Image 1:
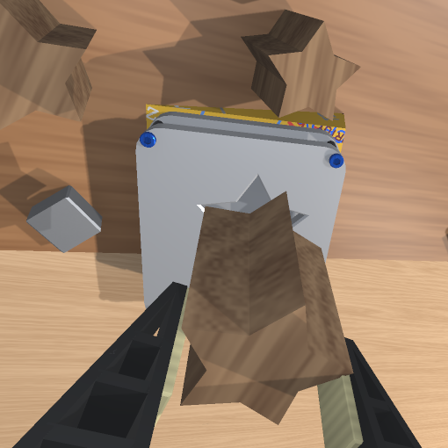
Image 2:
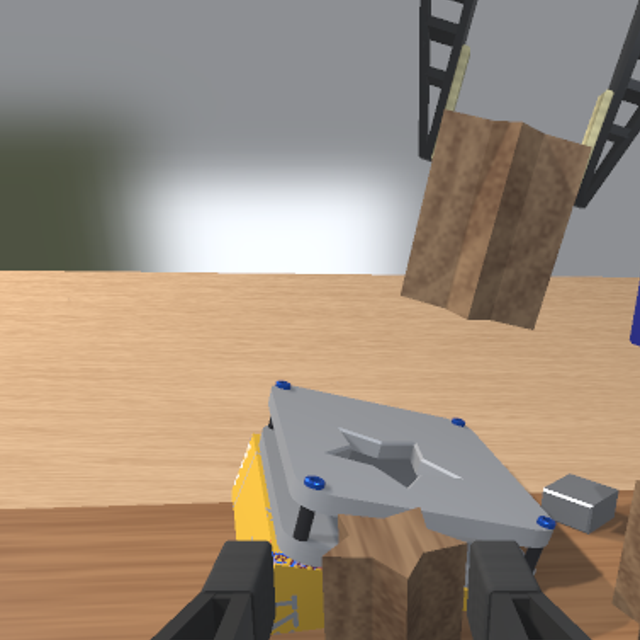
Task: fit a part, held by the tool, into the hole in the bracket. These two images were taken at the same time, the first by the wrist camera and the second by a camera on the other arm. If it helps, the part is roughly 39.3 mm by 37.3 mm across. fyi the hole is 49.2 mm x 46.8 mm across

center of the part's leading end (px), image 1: [257, 243]
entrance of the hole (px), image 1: [252, 225]
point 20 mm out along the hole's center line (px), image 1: [250, 249]
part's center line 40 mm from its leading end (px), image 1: [260, 345]
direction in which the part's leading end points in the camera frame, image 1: [-0.09, -0.51, 0.85]
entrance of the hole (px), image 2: [390, 456]
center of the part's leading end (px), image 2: [466, 310]
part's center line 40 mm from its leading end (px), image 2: [508, 159]
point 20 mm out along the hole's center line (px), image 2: [406, 404]
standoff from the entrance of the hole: 59.4 mm
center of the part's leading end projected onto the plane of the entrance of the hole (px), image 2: [408, 491]
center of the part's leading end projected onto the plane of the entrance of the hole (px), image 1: [260, 168]

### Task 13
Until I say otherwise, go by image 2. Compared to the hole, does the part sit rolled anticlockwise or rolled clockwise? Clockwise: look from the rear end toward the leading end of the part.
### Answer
clockwise

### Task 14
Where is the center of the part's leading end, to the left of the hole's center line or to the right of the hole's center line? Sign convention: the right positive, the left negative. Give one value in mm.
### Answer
9.5

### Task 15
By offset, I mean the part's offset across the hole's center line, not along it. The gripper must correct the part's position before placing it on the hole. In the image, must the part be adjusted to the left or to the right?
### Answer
To the left

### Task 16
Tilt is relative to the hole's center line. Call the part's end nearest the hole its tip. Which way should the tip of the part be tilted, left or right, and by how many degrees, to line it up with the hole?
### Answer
Left, 2 degrees

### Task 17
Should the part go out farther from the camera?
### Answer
Yes

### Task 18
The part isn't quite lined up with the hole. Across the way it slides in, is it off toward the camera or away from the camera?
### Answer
toward

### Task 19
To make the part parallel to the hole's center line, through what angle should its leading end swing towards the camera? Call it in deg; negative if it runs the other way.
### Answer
0
